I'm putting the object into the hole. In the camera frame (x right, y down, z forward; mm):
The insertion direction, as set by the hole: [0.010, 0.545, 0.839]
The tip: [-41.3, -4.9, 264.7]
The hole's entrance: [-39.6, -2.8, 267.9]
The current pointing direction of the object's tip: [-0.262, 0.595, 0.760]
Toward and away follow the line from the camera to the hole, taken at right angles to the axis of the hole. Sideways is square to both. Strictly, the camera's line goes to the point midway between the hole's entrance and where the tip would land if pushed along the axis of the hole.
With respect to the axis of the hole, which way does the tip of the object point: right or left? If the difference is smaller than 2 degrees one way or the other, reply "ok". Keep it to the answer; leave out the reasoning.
Left
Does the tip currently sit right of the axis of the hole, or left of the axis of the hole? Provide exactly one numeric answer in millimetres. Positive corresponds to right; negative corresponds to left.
-2
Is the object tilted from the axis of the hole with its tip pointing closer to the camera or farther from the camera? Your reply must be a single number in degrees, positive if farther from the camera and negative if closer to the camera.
0
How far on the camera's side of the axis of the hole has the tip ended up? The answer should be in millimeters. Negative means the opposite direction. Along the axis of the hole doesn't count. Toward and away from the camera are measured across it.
0
